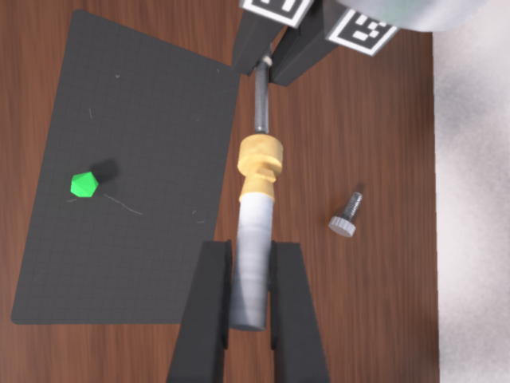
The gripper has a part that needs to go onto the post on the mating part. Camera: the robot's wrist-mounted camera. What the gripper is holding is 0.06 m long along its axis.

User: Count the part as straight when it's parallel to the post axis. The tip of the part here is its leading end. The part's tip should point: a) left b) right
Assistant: a

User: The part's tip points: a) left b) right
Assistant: b

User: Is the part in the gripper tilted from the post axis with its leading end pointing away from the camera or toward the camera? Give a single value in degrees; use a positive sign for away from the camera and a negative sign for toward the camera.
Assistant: +5.3
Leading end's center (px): (261, 147)
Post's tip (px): (261, 133)
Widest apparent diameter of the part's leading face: 42 px
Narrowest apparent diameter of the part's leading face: 27 px
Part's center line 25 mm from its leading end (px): (256, 210)
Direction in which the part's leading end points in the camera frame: [0.08, -0.86, 0.51]
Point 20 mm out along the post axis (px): (261, 182)
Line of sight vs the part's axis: 51.4°
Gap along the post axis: 6.3 mm
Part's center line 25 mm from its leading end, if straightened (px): (261, 213)
